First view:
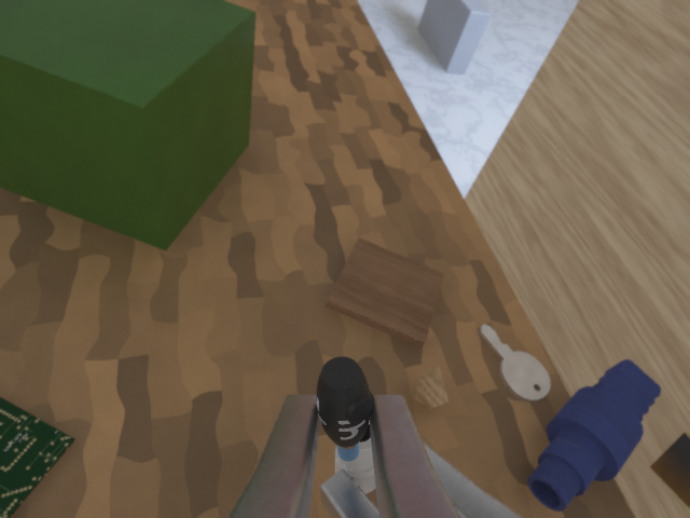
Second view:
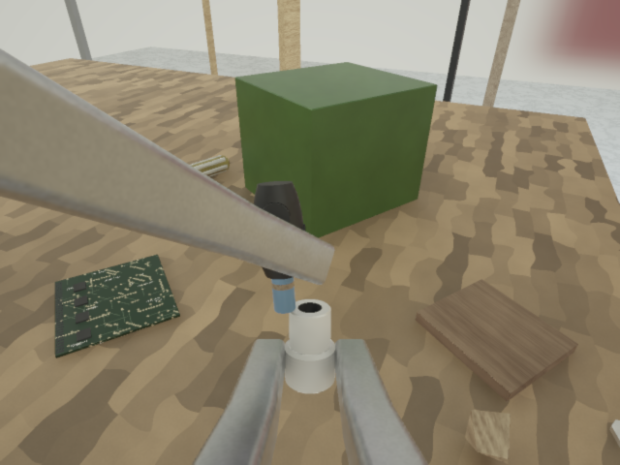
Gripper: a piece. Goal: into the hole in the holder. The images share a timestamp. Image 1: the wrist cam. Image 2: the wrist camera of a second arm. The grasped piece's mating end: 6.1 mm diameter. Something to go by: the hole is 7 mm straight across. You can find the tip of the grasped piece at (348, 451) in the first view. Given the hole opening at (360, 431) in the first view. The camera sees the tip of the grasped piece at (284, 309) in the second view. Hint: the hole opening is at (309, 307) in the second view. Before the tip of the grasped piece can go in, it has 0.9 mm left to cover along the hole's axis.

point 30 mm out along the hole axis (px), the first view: (363, 364)
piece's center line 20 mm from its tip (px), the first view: (344, 410)
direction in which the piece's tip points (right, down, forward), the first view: [0.06, 0.78, 0.62]
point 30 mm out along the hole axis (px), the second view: (309, 205)
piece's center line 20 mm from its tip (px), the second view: (279, 240)
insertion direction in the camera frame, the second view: [0.00, 0.97, 0.26]
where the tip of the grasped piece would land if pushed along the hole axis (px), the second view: (285, 312)
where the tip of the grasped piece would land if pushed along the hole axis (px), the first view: (348, 453)
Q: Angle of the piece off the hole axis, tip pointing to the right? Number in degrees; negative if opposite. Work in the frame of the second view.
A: +3.3
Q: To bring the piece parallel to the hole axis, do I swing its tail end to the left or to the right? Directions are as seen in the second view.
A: right
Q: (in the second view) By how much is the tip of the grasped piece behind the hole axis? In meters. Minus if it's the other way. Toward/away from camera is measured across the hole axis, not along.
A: -0.003
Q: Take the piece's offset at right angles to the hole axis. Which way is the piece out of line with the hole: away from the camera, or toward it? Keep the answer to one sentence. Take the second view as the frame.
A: It is out of line toward the camera.
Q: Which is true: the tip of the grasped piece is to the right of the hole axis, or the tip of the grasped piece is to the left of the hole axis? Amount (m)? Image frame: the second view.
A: left, 0.007 m
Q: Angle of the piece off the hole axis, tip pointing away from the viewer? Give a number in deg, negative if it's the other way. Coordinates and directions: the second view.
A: -1.4
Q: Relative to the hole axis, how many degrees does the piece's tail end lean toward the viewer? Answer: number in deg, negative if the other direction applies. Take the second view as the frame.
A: -1.4
